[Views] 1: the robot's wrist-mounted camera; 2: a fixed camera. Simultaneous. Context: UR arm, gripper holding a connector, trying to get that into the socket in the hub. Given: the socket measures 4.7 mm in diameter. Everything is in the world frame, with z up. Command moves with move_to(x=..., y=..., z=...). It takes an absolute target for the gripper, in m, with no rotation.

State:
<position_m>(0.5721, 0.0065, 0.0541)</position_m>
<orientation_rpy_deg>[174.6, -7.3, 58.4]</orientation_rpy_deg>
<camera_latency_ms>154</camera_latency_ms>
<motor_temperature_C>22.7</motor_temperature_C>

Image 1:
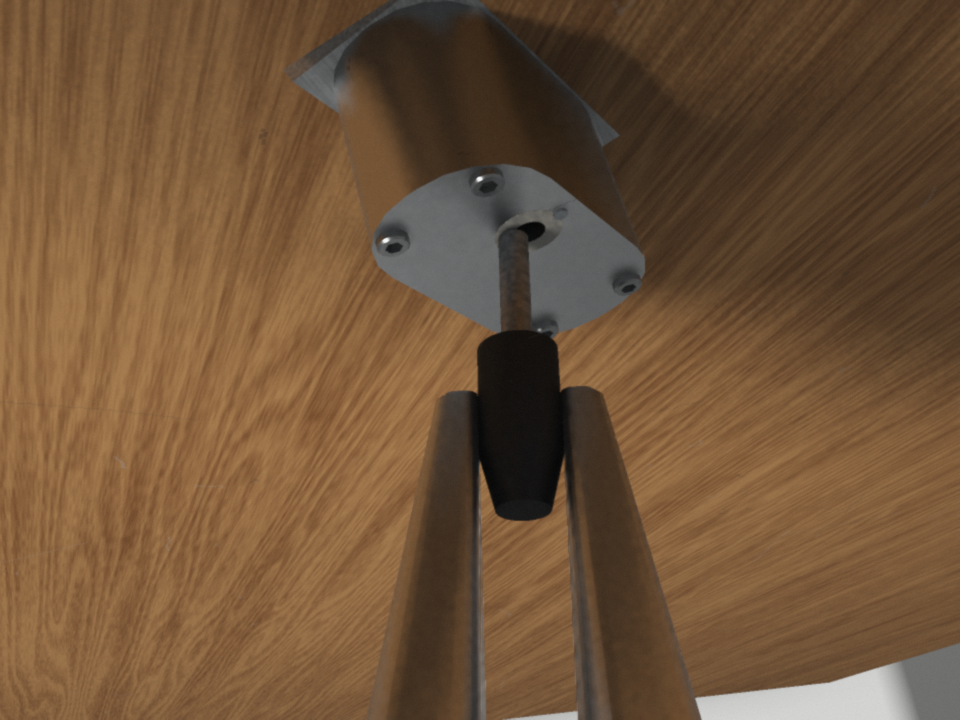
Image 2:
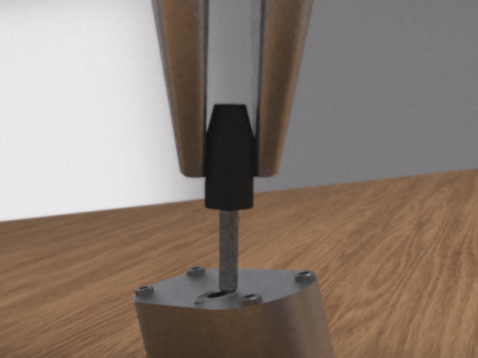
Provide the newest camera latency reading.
154 ms
